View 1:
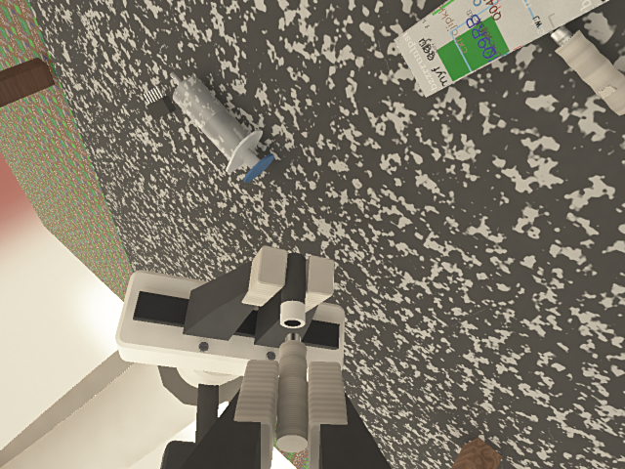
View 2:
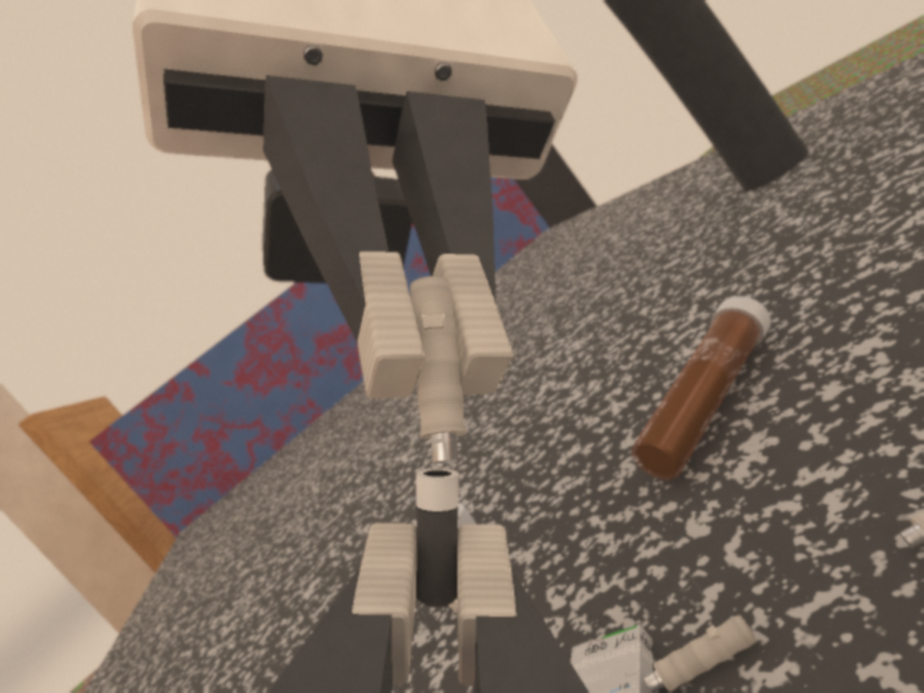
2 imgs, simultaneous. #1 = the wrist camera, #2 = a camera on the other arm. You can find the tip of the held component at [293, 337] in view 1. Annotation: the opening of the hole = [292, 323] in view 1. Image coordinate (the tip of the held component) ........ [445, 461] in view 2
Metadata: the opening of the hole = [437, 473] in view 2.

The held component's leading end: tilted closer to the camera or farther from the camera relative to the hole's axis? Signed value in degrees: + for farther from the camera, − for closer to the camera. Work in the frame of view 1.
21
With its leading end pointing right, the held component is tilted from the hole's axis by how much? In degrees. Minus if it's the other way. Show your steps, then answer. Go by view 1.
Leading end at [293, 337]
30 mm back along its center line: [292, 425]
If it were straight, that would be at [290, 441]
The difference has a component of 1.5 px right
At about 3.74 px/mm, that's 1.5 / 3.74 = 0.4 mm
Its back end leans asin(0.4 / 30) = 1° that way, so its leading end points left
=> -1
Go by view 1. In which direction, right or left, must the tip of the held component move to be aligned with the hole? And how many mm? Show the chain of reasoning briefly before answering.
Leading end at [293, 337], hole at [292, 323]
Gap along the axis ≈ 3.1 mm
Pushed straight in, it lands at [293, 328]
Its miss has a component of 1.1 px right
Scale that way ≈ 3.15 px/mm
Offset = 1.1 / 3.15 = 0.3 mm
=> Left, 0.3 mm
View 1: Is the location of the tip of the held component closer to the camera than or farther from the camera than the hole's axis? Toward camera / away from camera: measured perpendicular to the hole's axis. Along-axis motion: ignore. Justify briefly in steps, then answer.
View 1: leading end at [293, 337], hole at [292, 323]
View 2: leading end at [445, 461], hole at [437, 473]
Let g be the gap along the axis, d the offset away from view 1's camera, and s the offset to the right in view 1
s ≈ 0.4 mm
In view 1 it looks 4.5 mm out along the axis: 0.92 g + 0.39 d = 4.5
In view 2 it looks 2.1 mm out along the axis: 0.97 g - 0.24 d + 0.07 s = 2.1
Solving: g = 3.2 mm, d = 4.1 mm
=> Farther
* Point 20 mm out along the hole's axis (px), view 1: [290, 388]
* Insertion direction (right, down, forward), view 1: [0.03, -0.82, 0.57]
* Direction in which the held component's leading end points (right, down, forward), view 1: [0.00, -0.56, 0.83]
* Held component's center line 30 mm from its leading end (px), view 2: [432, 307]
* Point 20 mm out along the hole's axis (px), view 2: [438, 367]
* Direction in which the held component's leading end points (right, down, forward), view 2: [0.09, 0.95, -0.30]
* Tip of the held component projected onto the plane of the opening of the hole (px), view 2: [445, 478]
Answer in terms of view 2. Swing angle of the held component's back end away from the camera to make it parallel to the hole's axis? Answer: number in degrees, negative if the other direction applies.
-21
